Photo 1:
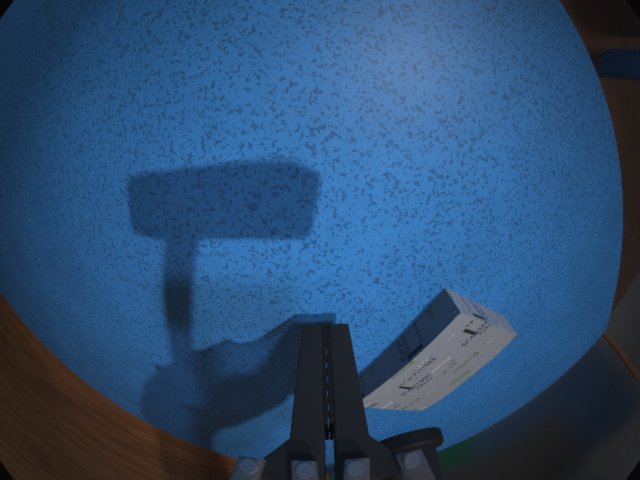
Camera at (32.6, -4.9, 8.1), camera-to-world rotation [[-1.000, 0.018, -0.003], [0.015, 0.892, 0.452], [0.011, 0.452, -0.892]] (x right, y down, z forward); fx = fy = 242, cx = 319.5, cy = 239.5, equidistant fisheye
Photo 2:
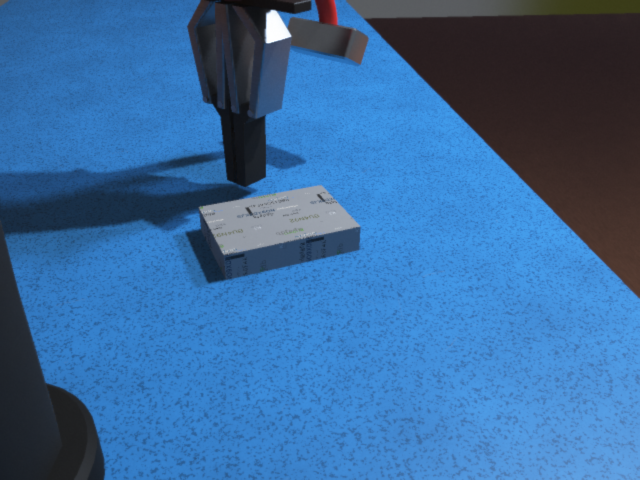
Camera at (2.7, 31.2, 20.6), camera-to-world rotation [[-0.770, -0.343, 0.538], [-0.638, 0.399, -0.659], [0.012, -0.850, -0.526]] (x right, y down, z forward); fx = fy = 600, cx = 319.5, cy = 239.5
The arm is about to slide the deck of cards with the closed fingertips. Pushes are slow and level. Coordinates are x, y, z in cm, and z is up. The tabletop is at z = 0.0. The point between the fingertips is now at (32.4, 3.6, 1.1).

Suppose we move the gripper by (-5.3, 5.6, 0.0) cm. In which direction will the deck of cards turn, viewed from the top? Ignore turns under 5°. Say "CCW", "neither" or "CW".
CCW

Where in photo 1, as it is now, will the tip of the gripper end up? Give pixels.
(408, 388)
